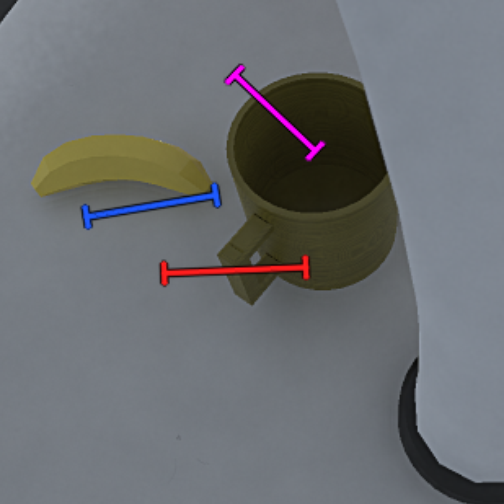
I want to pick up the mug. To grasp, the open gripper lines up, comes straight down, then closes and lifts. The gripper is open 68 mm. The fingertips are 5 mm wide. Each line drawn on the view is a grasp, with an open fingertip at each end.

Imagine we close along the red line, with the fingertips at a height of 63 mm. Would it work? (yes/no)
no
